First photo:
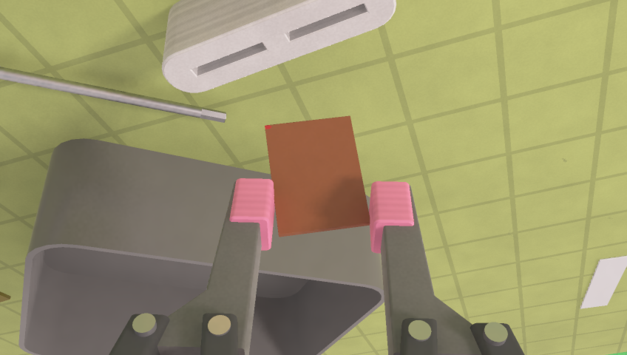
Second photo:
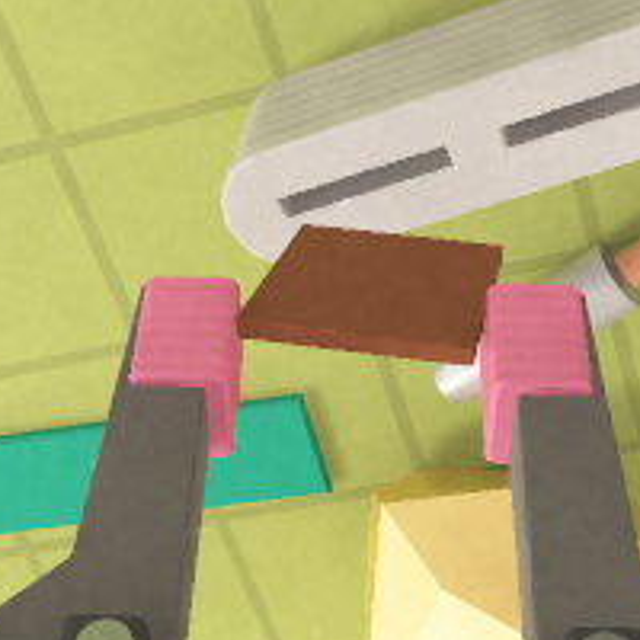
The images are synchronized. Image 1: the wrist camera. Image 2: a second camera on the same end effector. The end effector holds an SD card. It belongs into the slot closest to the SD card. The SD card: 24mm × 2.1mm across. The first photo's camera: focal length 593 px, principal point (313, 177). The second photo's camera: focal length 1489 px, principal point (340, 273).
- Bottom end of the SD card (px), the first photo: (307, 121)
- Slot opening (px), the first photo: (325, 23)
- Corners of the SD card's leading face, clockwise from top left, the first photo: (264, 125), (350, 115), (349, 119), (264, 128)
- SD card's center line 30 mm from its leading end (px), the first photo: (323, 222)
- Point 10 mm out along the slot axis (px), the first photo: (328, 46)
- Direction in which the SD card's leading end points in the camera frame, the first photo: [-0.14, -0.91, 0.39]
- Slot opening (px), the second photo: (365, 183)
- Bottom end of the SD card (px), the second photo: (401, 242)
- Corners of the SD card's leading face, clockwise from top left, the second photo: (303, 223), (503, 245), (502, 261), (302, 239)
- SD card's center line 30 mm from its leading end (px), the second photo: (355, 335)
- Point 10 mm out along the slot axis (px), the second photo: (357, 218)
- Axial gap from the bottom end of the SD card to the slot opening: 30 mm
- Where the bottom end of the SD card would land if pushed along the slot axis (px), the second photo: (418, 128)
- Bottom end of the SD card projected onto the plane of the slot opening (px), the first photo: (302, 47)

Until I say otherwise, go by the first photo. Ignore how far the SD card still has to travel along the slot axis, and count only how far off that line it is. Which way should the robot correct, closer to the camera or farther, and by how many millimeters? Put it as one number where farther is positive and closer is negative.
-8 mm

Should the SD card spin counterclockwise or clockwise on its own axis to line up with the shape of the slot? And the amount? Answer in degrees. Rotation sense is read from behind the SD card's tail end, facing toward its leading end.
Counterclockwise, 24 degrees

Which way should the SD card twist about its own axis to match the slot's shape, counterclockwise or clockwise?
Counterclockwise

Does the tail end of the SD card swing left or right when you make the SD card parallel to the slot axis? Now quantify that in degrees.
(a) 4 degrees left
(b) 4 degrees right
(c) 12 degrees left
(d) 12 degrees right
a

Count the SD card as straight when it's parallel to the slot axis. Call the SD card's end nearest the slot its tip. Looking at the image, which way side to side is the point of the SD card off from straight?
Left

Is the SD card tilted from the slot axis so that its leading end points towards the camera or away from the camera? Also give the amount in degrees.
Towards, 12 degrees

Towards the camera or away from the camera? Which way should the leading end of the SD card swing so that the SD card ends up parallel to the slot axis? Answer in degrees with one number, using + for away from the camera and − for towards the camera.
+12
